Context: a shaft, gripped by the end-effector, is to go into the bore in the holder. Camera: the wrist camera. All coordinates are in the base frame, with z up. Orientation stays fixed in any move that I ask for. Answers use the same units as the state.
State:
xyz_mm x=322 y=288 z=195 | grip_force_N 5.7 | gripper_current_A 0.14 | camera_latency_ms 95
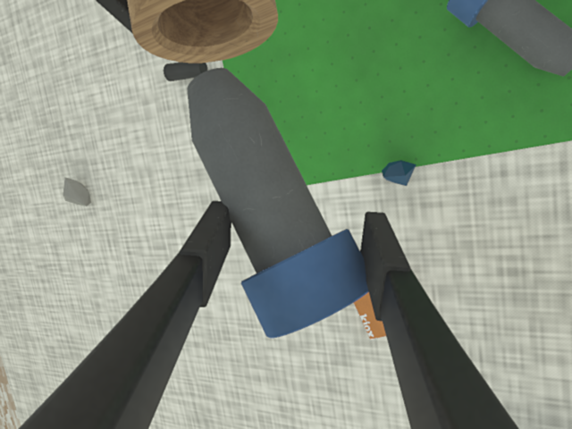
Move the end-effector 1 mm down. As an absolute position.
x=322 y=288 z=194
